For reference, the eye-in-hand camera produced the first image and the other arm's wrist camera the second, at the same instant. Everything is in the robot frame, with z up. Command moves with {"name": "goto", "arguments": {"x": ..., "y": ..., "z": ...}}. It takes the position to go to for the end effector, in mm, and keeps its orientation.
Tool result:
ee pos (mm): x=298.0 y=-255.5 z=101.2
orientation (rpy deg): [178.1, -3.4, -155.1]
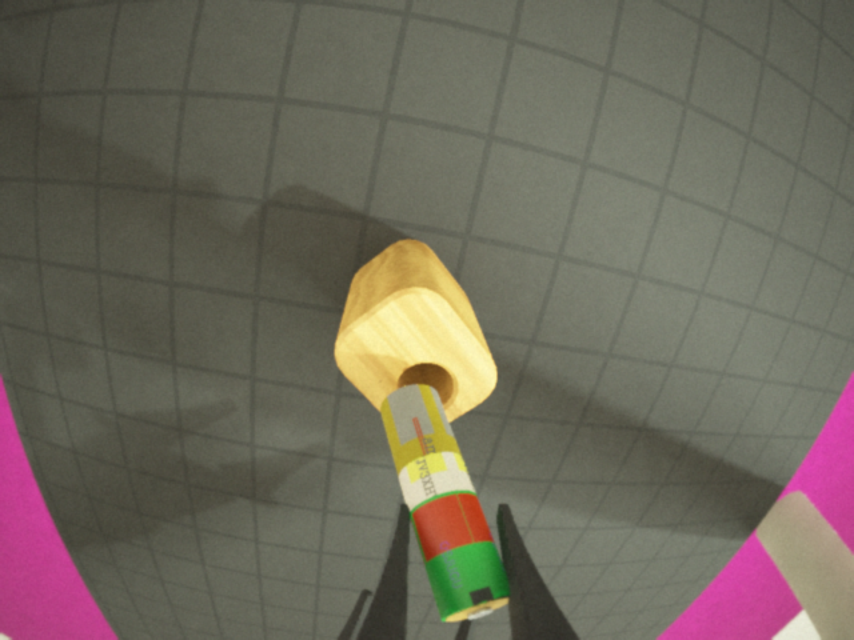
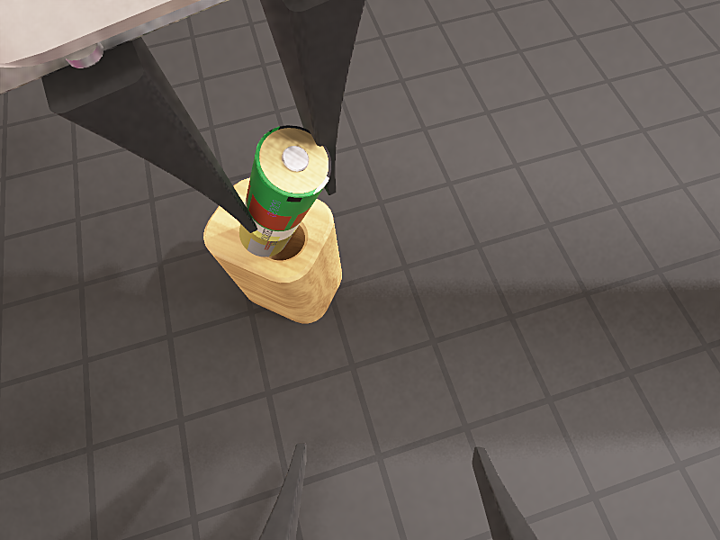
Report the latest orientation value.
[178.1, -3.4, -155.1]

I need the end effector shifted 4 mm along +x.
{"name": "goto", "arguments": {"x": 302.0, "y": -255.5, "z": 101.2}}

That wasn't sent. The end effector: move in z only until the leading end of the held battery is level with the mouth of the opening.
{"name": "goto", "arguments": {"x": 298.0, "y": -255.5, "z": 93.4}}
